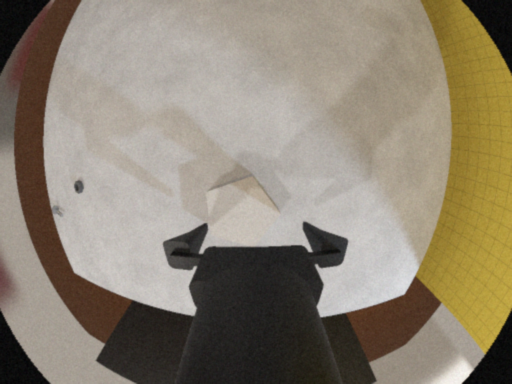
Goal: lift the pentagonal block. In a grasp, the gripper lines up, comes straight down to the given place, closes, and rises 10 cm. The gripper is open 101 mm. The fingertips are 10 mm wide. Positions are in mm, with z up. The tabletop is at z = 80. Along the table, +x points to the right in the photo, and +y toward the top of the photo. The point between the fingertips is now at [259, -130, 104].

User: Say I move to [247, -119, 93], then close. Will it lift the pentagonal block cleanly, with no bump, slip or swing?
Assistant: Yes.

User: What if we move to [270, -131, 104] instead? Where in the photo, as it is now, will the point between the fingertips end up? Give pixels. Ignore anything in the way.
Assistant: [265, 227]

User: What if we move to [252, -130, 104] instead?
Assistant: [248, 226]
